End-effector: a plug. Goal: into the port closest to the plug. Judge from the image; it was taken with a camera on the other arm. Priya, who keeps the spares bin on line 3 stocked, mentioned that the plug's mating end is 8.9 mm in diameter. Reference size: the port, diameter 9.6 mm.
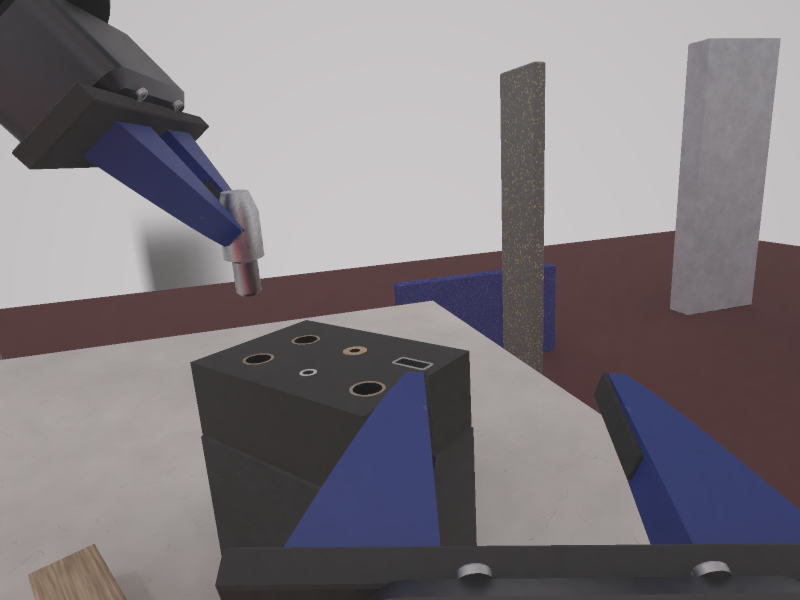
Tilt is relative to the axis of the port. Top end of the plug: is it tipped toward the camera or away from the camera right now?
toward
